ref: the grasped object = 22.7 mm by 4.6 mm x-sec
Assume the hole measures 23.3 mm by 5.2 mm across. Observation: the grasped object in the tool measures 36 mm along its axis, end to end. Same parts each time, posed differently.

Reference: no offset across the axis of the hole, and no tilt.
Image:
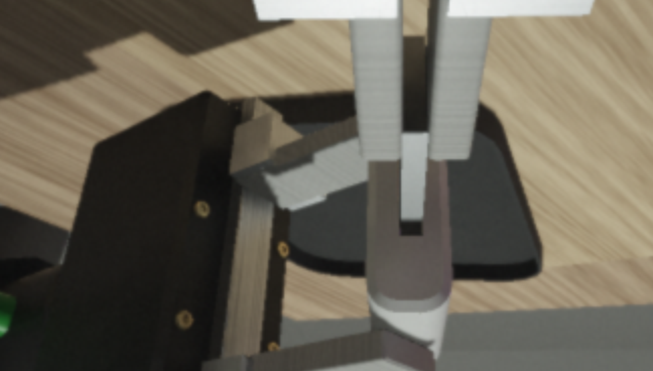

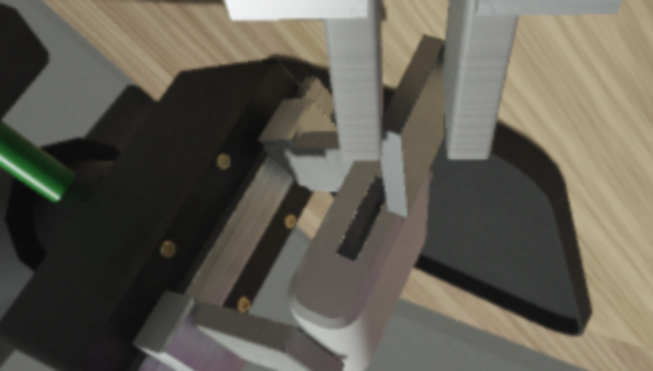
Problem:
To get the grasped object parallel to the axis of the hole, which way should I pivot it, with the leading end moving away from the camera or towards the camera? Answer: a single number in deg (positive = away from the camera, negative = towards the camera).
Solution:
-1
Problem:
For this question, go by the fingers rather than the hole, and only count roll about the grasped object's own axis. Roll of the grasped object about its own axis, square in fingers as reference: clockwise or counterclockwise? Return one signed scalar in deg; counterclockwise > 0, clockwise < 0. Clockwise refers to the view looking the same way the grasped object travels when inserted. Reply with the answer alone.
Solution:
-23
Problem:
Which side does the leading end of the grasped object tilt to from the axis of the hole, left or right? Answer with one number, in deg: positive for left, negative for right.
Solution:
-2
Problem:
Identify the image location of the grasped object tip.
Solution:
(417, 172)

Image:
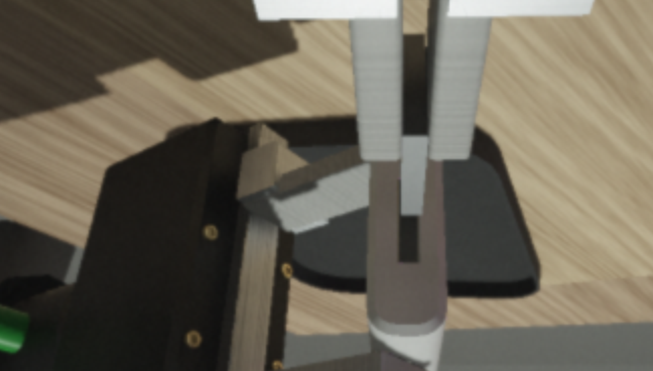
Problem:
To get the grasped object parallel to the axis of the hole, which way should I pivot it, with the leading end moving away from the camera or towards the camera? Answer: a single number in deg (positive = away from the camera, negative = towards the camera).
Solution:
-5
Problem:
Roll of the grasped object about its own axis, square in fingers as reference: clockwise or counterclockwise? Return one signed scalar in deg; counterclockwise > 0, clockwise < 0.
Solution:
0
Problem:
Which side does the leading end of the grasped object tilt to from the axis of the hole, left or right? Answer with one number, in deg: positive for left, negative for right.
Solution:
0
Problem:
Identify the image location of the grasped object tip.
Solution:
(410, 169)

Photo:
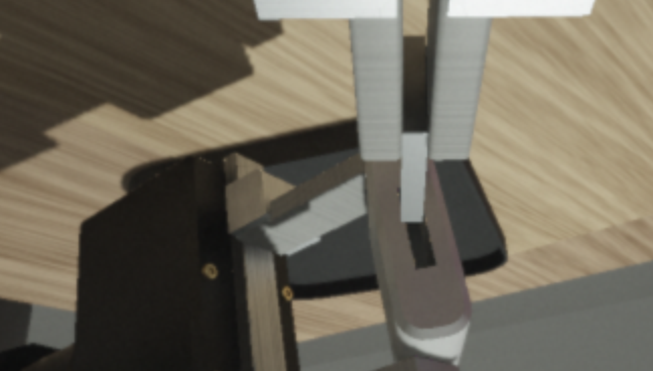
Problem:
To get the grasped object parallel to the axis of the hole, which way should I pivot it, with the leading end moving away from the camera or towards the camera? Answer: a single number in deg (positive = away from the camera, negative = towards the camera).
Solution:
0
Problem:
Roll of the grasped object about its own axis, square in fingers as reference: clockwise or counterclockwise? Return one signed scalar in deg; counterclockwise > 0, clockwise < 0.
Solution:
0
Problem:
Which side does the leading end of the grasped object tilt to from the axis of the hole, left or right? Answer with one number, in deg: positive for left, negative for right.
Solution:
0
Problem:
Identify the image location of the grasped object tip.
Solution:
(410, 177)

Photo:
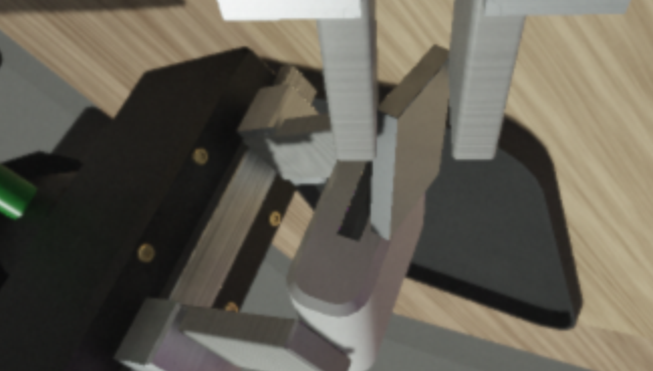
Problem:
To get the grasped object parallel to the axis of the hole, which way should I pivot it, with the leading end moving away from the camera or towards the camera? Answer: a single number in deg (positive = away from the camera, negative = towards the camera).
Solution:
12
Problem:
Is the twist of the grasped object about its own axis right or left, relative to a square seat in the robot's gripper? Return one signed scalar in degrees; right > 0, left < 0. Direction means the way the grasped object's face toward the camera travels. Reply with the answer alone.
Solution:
-30
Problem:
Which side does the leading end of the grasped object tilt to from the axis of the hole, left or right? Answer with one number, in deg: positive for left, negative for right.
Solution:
3
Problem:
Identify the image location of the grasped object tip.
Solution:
(405, 201)

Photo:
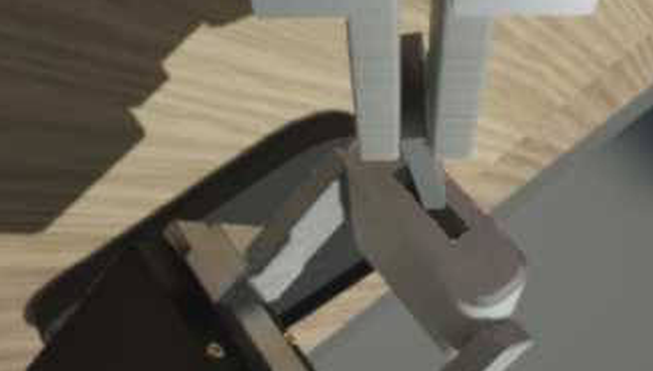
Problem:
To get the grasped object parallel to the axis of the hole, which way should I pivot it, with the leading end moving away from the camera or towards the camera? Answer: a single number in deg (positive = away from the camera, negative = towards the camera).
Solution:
-7
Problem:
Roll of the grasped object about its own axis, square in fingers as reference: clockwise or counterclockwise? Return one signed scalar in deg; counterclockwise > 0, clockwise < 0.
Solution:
1
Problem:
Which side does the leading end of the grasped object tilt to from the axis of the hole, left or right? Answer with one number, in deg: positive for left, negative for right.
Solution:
-9
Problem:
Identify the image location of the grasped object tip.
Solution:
(433, 162)

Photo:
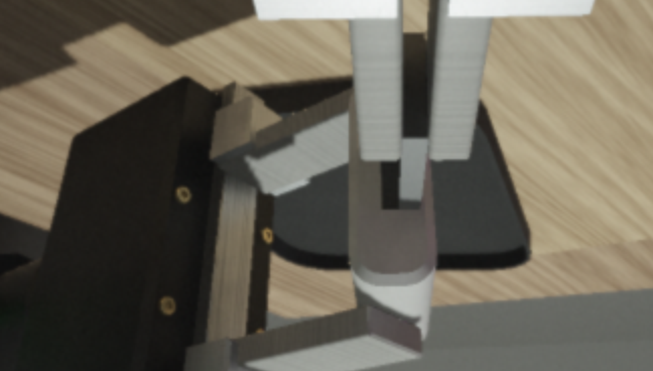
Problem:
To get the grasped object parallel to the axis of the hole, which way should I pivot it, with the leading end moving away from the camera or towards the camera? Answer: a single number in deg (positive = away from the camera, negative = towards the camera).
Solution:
-6
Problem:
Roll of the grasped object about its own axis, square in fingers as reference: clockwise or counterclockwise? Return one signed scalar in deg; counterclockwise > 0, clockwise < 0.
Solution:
0
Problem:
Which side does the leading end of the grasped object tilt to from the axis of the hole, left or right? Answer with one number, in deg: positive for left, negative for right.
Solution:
1
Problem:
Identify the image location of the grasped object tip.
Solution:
(409, 164)
